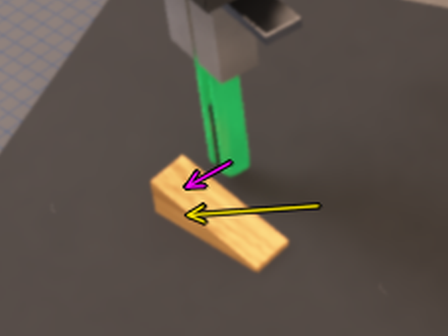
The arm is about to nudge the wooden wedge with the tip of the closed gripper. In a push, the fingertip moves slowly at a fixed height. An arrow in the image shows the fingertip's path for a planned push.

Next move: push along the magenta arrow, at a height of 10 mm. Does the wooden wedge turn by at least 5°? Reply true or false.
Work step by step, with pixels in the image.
The push goes from (230, 162) to (187, 186).
In the image, it goes mostly left.
The center of mass is at (207, 210). Projected to the push's height, it's at (206, 205).
The push's line passes above the center of mass.
Pushing left, above the center of mass, turns it counterclockwise.
Answer: true
